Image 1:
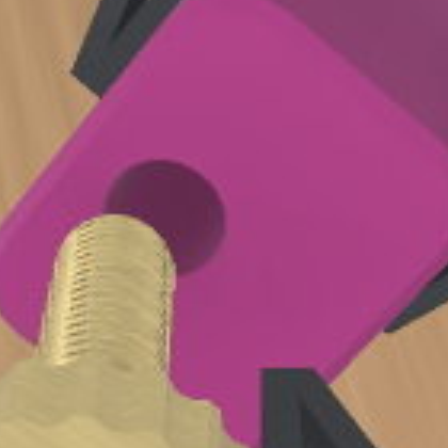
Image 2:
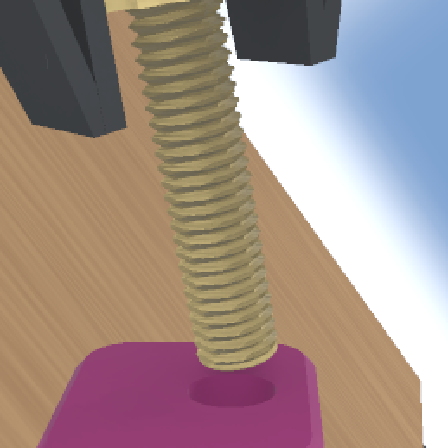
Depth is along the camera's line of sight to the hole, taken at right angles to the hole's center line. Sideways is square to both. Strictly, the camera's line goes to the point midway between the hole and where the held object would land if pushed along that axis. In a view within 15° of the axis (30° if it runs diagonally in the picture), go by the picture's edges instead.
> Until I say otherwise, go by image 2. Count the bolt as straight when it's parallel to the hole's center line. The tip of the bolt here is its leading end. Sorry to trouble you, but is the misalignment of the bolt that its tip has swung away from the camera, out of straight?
Yes
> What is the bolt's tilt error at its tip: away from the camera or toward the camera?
The tip is off by 6° away from the camera.
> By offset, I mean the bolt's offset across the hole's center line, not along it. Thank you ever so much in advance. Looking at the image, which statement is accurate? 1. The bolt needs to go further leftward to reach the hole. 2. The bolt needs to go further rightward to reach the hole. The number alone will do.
1
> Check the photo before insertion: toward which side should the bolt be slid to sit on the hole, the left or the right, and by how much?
The left, 1.1 mm
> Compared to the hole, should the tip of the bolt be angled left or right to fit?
Left.
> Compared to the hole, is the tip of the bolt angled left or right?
Right.
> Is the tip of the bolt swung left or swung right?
It's swung right.
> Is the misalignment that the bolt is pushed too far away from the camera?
Yes
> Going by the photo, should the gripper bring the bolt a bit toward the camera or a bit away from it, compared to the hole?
A bit toward the camera, 5.9 mm.
